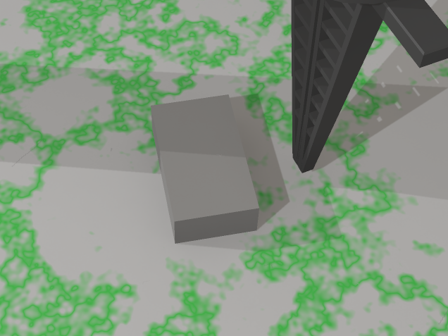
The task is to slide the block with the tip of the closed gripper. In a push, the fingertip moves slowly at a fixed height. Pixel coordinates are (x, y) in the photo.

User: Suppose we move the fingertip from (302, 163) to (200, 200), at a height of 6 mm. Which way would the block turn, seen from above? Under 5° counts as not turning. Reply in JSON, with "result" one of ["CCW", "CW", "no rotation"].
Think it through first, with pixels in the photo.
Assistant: In the photo, it goes mostly left.
The center of mass is at (202, 166).
The push's line passes below the center of mass.
Pushing left, below the center of mass, turns it clockwise.
Answer: {"result": "CW"}
